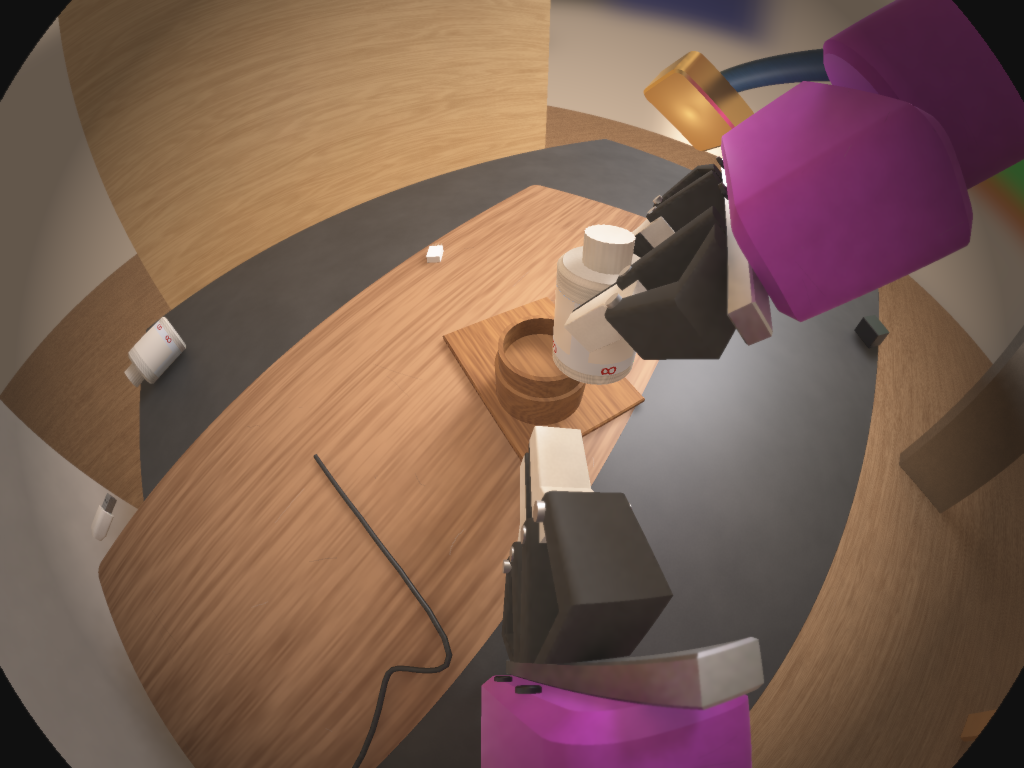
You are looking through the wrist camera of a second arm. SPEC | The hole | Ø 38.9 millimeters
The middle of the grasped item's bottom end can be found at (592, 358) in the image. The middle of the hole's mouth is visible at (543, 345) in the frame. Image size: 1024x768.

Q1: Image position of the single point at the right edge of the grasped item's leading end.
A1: (628, 363)
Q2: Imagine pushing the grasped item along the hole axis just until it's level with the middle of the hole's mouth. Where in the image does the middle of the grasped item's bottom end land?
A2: (591, 364)
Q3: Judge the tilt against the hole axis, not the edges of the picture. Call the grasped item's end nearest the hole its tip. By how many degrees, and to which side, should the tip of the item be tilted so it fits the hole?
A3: 3° to the left
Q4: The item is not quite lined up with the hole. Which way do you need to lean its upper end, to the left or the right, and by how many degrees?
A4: To the right, 3°
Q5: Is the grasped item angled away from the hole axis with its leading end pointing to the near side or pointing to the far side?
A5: Near side
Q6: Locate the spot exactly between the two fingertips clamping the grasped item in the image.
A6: (600, 295)
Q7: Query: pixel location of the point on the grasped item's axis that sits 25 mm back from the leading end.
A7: (599, 313)
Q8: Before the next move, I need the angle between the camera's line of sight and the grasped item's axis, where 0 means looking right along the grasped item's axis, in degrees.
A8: 49
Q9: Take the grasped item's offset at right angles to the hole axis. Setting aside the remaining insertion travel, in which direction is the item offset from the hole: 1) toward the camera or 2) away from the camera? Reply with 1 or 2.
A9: 1
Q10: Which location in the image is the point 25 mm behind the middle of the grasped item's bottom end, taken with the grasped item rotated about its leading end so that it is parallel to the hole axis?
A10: (602, 317)
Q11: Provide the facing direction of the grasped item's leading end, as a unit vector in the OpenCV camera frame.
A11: [0.03, 0.70, 0.71]
